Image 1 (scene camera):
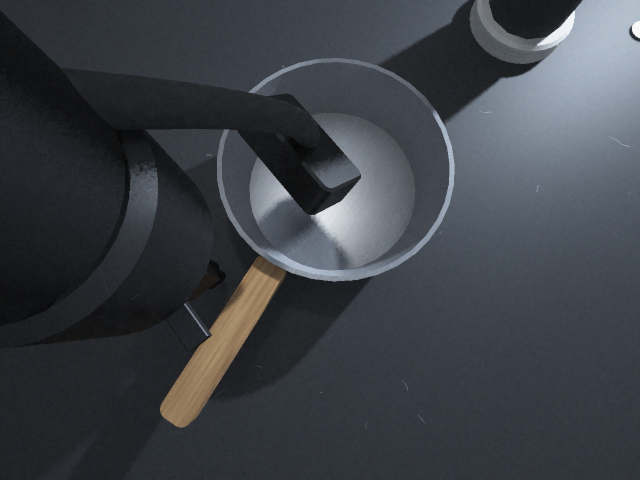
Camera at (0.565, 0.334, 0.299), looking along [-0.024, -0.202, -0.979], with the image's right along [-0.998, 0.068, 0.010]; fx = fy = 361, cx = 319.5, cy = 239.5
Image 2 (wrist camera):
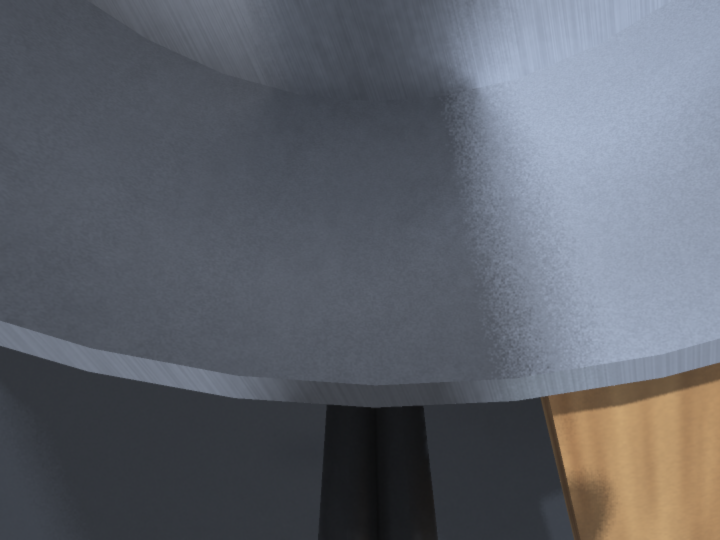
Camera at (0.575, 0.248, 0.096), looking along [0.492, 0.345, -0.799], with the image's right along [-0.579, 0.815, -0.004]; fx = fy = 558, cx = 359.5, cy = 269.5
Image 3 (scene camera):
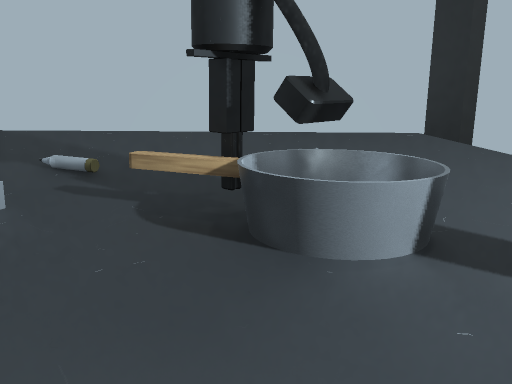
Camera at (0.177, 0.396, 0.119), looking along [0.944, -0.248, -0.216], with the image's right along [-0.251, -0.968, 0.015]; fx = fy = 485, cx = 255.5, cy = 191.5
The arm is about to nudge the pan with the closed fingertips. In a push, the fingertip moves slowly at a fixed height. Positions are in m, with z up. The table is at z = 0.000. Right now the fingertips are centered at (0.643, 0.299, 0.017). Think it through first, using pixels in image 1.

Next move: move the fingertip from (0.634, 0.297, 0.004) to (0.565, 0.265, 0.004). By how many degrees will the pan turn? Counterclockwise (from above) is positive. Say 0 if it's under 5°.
Center of mass: (329, 187)
Path: (227, 274) to (310, 231)
Looking along the push, its line passes 0.021 m right of the center of mass.
Pushing on the right turns it counterclockwise.
Answer: 10
